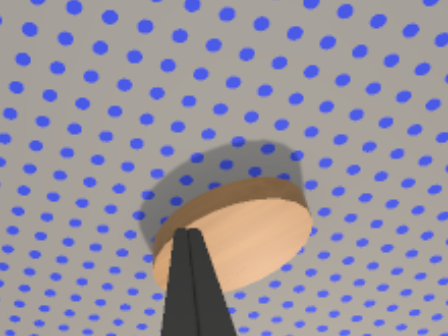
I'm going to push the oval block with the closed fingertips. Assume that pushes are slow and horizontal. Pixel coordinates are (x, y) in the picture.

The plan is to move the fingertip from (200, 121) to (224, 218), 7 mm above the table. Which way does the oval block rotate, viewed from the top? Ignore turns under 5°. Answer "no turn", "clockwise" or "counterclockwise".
no turn
